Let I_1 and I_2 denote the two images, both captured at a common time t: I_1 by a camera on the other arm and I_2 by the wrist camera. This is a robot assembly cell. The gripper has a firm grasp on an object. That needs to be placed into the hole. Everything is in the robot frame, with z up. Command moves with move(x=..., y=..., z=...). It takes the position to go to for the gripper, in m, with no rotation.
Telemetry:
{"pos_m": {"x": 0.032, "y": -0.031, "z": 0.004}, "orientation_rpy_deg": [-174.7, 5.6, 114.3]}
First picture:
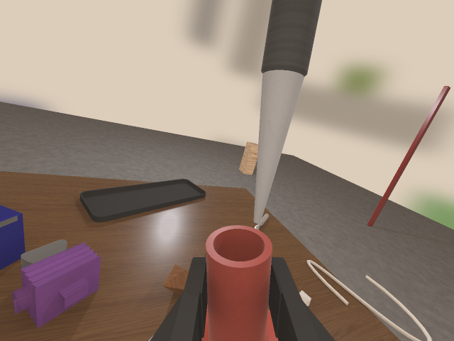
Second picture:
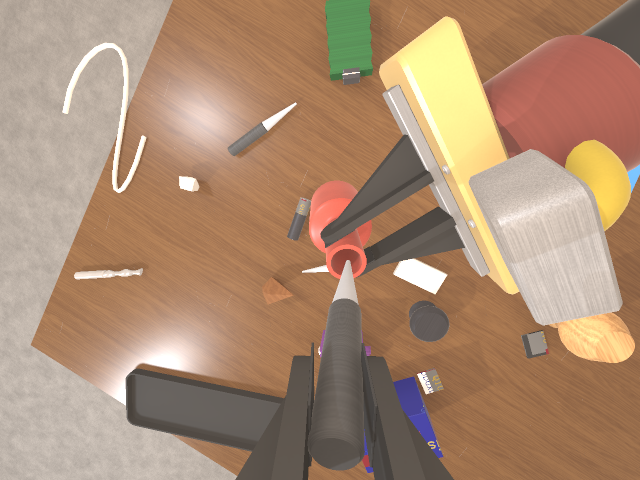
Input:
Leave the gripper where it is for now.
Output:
move(x=0.032, y=-0.031, z=0.004)
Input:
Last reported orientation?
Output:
[-174.7, 5.6, 114.3]
